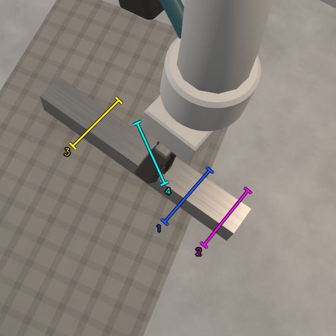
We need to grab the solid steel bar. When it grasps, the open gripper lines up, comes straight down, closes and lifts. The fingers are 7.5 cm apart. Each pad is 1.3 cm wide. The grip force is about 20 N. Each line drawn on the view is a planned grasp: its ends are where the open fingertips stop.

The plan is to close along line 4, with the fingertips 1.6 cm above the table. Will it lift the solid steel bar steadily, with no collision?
No.
